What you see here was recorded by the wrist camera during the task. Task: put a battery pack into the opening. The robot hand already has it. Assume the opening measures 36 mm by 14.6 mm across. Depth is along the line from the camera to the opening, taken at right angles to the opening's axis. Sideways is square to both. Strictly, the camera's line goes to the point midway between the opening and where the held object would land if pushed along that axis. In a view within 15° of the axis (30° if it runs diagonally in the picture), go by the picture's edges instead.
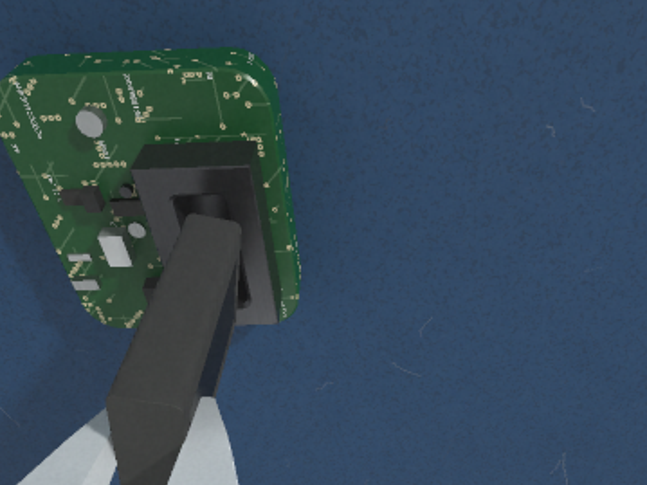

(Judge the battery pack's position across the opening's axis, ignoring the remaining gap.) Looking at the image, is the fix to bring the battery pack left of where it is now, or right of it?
The fix is to bring it left.
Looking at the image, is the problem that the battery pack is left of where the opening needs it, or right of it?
It's right of it.
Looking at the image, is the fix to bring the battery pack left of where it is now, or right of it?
The fix is to bring it left.
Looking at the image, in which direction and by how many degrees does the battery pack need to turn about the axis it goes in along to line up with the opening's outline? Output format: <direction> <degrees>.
counterclockwise 13.5
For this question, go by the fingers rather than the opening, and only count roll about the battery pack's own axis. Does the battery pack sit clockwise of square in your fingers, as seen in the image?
Yes
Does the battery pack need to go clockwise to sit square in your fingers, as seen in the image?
No
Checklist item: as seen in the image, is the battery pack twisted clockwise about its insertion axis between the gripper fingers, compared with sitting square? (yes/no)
Yes
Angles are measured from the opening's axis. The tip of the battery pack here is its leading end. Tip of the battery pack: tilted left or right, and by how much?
Right by 2.0°
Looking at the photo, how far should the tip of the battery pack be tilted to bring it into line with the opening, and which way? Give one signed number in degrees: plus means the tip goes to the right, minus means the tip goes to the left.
-2.0°
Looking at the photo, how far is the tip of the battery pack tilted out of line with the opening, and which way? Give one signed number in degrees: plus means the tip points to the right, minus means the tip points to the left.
2.0°
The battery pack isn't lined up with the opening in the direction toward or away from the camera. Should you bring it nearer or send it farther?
Farther
